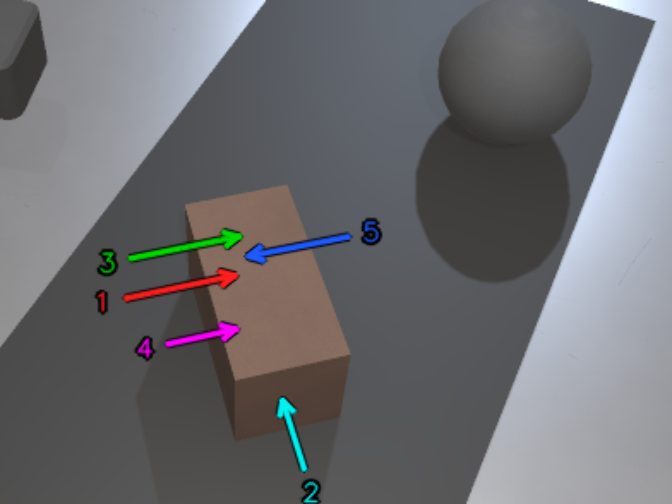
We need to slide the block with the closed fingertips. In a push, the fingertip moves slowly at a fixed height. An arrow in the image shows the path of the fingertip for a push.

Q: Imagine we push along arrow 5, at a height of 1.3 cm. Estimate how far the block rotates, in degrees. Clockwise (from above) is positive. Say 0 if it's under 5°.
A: -35
